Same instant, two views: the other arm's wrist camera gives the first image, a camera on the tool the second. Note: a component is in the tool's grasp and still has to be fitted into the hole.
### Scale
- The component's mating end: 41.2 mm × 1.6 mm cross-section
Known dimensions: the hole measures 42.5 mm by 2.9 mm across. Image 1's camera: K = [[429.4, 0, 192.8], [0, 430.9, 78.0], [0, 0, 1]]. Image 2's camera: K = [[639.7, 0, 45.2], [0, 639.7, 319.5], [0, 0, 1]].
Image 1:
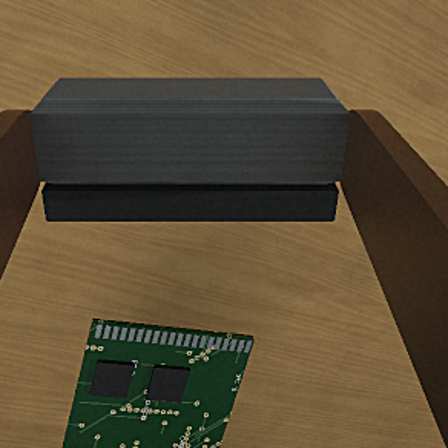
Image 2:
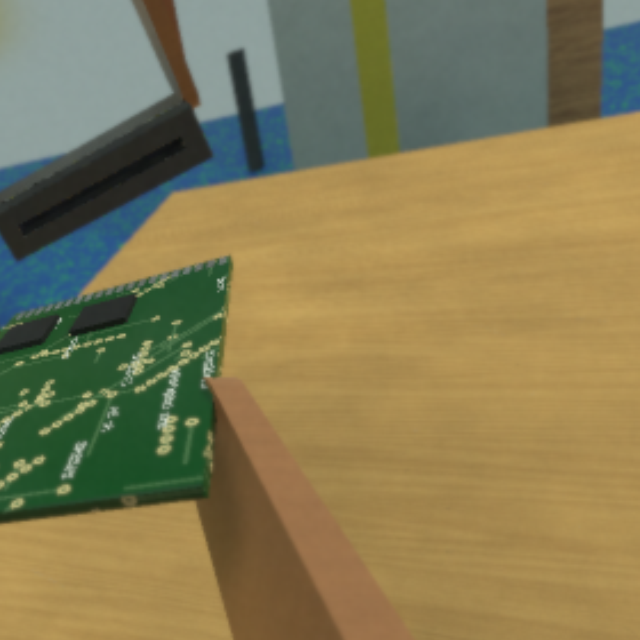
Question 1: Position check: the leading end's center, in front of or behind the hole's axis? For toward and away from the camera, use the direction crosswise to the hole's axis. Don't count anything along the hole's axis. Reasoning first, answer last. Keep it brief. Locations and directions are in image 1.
Image 1: leading end at (175, 329), hole at (190, 200)
Image 2: leading end at (116, 290), hole at (99, 188)
Let g be the gap along the axis, d the offset away from image 1's camera, and s the offset to the right in image 1
s ≈ -3.5 mm
In image 1 it looks 30.5 mm out along the axis: 0.8 g - 0.6 d - 0.02 s = 30.5
In image 2 it looks 18.0 mm out along the axis: 0.26 g + 0.95 d - 0.14 s = 18.0
Solving: g = 43.0 mm, d = 6.7 mm
Final answer: behind

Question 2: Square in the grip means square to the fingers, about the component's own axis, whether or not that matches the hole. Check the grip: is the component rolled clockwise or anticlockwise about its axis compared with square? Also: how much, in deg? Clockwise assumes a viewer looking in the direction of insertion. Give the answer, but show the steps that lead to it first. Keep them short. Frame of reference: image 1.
Across its leading end, its midline runs from (93, 320) to (253, 337)
Square in the fingers, that would run from (96, 347) to (240, 313)
So it's rolled about 22° anticlockwise
Final answer: 22° anticlockwise

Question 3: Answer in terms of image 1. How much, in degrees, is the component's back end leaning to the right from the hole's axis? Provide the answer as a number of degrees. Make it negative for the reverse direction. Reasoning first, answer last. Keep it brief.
Leading end at (175, 329)
30 mm back along its center line: (148, 425)
If it were straight, that would be at (177, 408)
The difference has a component of 28.2 px to the left
At about 3.76 px/mm, that's 28.2 / 3.76 = 7.5 mm
Its back end leans asin(7.5 / 30) = 14° that way, so its leading end points to the right
Final answer: -14

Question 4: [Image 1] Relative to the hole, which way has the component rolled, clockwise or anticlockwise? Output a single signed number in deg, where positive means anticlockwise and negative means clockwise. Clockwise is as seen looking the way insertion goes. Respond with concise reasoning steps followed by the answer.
Across its leading end, its midline runs from (93, 320) to (253, 337)
Matched to the hole, that would run from (94, 312) to (255, 345)
So it's rolled about 7° clockwise
Final answer: -7

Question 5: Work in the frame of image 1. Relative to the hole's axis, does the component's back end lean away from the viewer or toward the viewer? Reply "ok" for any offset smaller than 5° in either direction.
toward

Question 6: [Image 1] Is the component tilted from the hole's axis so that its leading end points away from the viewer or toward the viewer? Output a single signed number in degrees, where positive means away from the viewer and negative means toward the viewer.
+9
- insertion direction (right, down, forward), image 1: [0.00, -0.93, -0.36]
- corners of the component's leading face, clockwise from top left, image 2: (16, 313), (229, 254), (232, 263), (19, 320)
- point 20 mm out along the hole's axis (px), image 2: (107, 212)
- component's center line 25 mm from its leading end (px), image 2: (83, 352)
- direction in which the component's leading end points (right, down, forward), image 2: [0.29, -0.40, 0.87]
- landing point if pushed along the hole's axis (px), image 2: (97, 218)
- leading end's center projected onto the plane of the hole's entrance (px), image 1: (172, 181)

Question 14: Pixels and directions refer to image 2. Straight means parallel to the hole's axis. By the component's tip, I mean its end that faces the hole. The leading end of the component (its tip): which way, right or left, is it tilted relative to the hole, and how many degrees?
Right, 16°
